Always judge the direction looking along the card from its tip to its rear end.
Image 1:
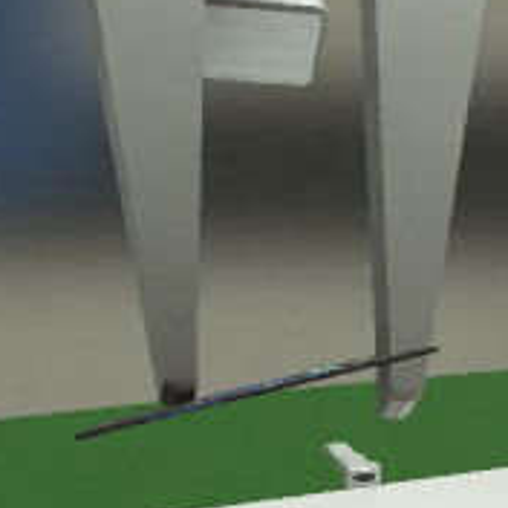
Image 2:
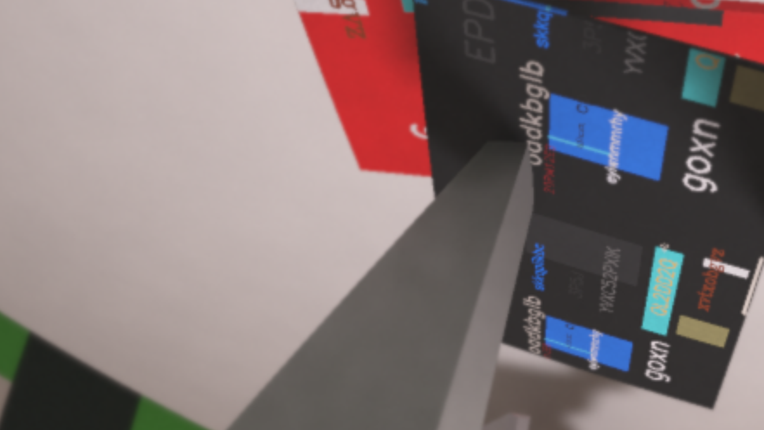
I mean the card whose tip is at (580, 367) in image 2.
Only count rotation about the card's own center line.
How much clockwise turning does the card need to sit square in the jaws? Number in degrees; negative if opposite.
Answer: 16
